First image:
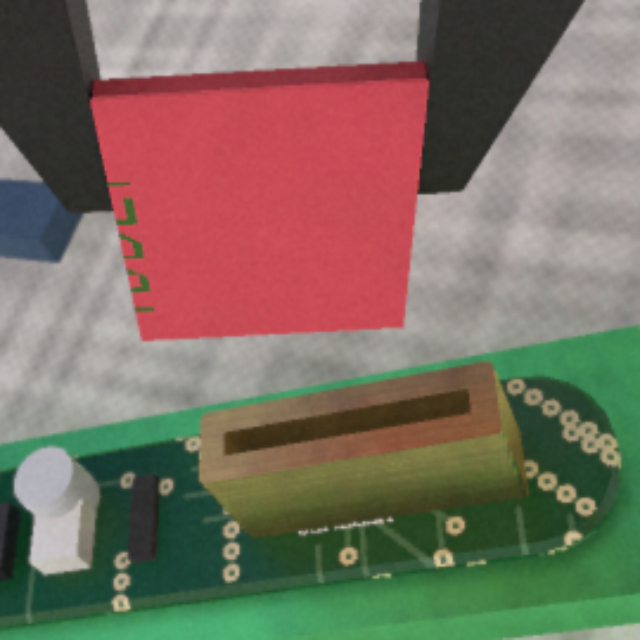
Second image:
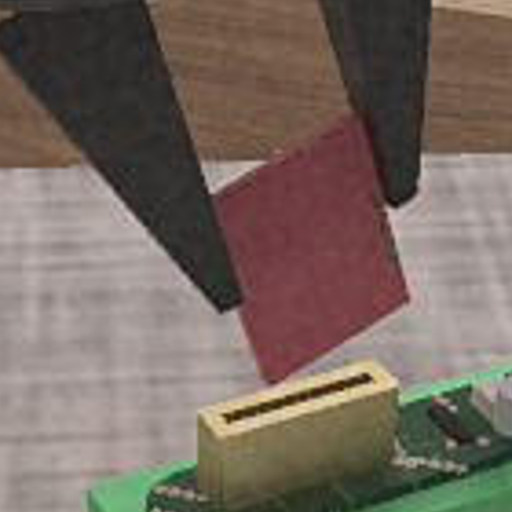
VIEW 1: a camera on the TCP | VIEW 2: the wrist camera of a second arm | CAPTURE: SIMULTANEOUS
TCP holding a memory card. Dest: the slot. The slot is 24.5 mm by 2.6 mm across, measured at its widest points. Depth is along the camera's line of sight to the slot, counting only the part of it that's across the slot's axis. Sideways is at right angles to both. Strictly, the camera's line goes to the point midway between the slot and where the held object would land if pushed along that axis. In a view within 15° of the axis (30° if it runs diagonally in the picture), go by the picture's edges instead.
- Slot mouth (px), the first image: [343, 423]
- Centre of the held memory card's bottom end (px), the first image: [271, 326]
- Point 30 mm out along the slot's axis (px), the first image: [230, 245]
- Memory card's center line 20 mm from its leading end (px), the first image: [264, 187]
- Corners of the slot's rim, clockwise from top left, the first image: [224, 432], [468, 388], [471, 413], [224, 455]
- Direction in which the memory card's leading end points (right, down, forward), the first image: [0.05, 0.61, 0.79]
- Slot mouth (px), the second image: [299, 397]
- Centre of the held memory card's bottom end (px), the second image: [337, 342]
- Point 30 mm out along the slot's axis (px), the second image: [304, 212]
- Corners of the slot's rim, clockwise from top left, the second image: [219, 414], [368, 371], [376, 380], [228, 424]
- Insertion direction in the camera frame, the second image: [-0.01, 0.73, 0.69]
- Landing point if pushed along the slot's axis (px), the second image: [334, 409]
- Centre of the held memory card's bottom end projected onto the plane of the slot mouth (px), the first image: [310, 385]
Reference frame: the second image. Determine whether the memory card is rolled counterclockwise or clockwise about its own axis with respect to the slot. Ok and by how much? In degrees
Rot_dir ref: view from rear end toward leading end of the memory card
2° counterclockwise
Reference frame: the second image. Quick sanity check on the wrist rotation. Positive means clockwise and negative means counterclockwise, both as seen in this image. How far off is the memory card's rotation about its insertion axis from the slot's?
-2°
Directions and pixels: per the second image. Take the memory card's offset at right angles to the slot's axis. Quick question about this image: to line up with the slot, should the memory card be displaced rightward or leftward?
It should be displaced leftward.
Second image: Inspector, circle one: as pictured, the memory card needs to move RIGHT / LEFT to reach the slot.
Left
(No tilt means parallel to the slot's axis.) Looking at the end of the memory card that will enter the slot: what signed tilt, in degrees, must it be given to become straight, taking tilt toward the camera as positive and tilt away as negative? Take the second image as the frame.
9°
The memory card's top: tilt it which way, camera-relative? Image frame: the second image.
Away from the camera.
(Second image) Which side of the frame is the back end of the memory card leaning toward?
Left
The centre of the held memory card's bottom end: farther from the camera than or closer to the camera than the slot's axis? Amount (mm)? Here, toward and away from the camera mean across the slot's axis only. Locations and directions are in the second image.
3 mm closer
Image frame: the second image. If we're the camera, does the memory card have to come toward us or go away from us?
away from us
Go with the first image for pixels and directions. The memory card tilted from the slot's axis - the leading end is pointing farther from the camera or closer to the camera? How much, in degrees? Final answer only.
8° farther
